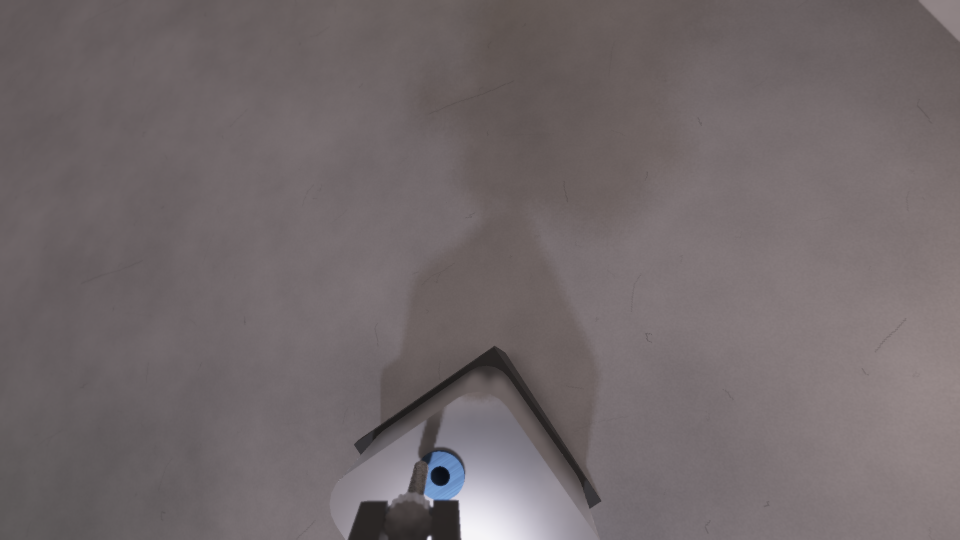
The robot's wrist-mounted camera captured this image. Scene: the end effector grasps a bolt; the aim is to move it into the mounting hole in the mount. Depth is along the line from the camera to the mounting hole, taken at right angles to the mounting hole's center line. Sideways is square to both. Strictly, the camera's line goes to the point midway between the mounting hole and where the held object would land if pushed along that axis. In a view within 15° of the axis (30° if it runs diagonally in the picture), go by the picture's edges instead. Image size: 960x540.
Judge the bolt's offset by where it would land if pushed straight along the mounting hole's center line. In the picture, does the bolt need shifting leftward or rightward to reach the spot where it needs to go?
It needs shifting rightward.
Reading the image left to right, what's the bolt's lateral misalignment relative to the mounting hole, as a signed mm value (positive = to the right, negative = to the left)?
-5.4 mm
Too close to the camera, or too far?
Too close.
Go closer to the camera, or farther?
Farther.
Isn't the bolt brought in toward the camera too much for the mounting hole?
Yes
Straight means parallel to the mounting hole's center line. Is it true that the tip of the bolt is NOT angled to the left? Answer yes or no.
no
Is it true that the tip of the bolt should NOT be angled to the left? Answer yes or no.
yes
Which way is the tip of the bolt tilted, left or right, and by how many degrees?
Left, 5 degrees
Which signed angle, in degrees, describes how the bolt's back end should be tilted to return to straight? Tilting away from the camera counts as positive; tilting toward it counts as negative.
+5°
